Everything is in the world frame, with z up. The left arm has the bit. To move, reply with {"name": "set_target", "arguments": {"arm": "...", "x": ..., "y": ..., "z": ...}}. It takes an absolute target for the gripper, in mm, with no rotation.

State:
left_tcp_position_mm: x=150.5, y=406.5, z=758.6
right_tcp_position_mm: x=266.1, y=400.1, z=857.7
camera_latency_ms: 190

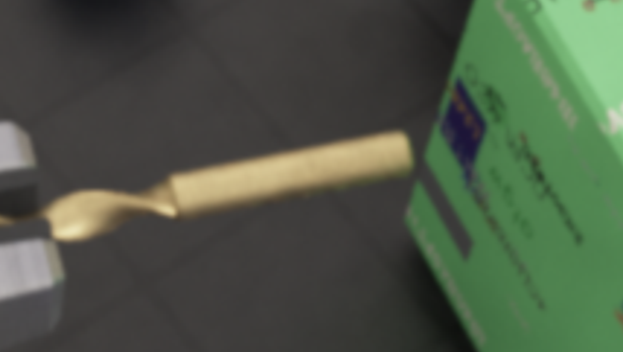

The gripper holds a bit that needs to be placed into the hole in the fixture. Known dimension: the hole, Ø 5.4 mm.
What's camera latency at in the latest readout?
190 ms
